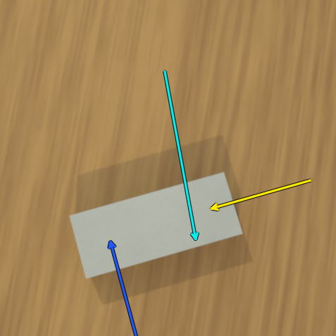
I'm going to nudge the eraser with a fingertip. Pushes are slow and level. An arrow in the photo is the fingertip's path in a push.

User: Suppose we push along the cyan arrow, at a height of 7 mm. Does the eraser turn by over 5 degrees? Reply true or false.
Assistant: true
